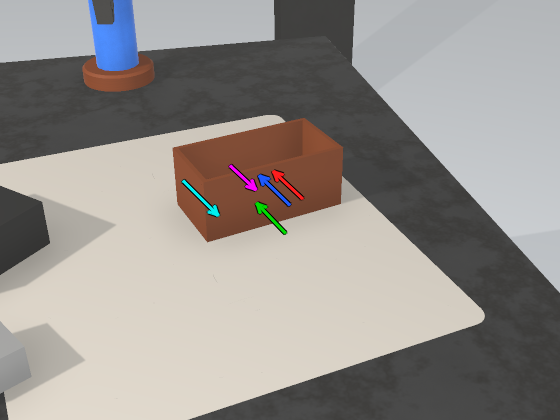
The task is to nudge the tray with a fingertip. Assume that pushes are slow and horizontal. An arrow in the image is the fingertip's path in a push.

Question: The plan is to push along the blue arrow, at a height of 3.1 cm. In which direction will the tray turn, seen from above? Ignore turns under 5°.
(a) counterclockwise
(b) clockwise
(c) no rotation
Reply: c
